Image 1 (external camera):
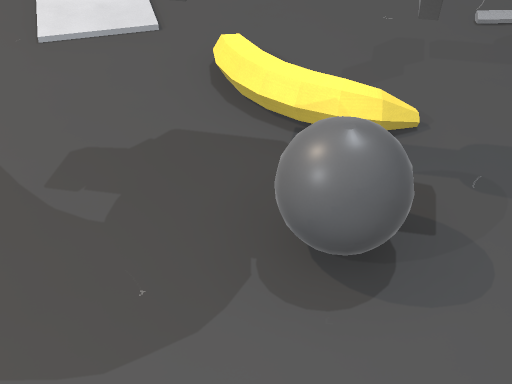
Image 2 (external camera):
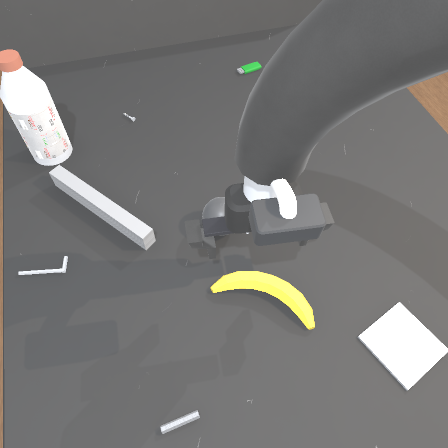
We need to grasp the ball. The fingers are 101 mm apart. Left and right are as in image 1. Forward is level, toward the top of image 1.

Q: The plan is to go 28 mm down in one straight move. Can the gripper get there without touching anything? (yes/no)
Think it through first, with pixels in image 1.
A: Path of the gripper's tip: (302, 0) to (300, 57)
Height above the table: 70 mm to 42 mm
Nothing is in the way.
Answer: yes
